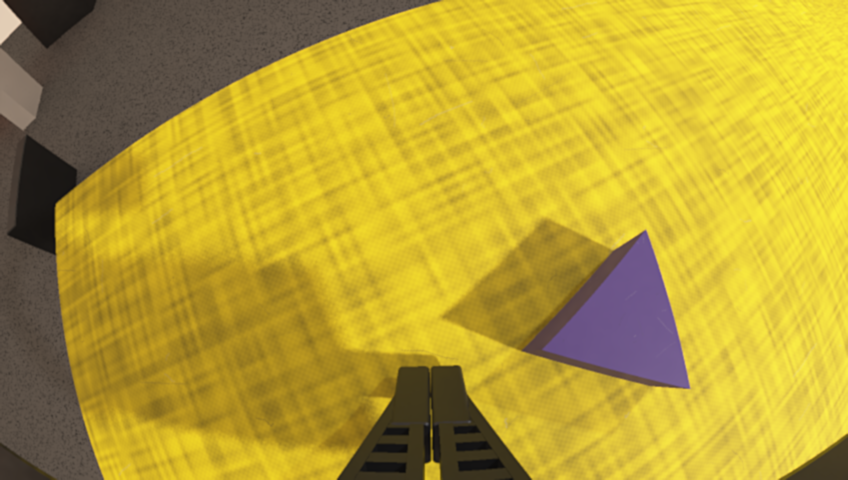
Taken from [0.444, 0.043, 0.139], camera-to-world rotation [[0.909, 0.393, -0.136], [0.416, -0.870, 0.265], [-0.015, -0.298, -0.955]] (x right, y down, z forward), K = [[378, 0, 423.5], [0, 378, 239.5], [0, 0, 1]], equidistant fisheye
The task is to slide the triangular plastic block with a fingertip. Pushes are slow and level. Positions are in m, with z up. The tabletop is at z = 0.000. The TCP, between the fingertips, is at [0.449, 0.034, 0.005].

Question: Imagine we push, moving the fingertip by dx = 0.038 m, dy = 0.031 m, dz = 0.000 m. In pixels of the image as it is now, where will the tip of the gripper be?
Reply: [560, 343]

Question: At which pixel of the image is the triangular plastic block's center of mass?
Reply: [615, 326]

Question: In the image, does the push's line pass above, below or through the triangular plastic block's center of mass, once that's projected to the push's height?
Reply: Through it

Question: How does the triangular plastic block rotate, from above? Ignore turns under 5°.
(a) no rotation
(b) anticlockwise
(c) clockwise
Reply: a
